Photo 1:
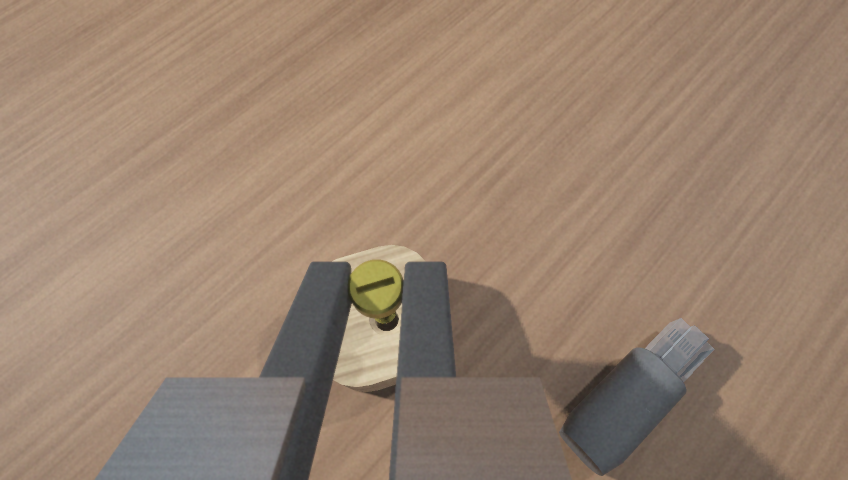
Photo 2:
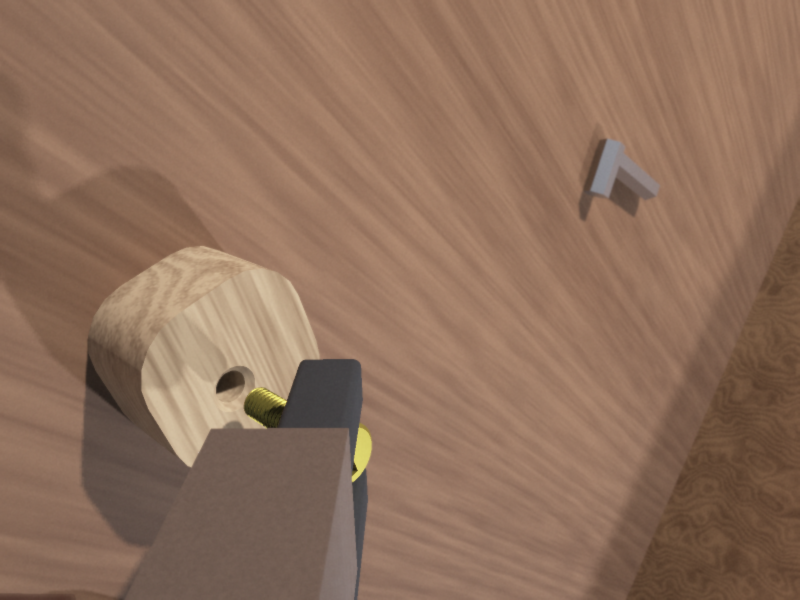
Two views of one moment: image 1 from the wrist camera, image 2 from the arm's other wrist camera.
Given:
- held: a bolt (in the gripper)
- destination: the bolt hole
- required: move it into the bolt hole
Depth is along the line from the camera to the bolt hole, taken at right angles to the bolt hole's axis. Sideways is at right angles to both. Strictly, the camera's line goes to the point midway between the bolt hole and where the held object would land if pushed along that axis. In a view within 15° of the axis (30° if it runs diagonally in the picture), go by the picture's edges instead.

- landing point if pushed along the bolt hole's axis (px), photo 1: (386, 318)
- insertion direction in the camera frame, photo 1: [0.00, 0.36, 0.93]
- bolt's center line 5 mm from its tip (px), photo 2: (272, 411)
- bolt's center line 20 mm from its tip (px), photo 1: (377, 291)
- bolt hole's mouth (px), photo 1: (386, 318)
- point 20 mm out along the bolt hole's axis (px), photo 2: (301, 428)
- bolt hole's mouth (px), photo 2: (234, 389)
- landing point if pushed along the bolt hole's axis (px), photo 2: (234, 389)
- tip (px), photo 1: (384, 312)
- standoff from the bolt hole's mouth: 7.0 mm
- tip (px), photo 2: (256, 401)
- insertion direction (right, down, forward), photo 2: [-0.72, -0.25, 0.65]
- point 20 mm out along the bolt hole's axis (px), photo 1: (380, 299)
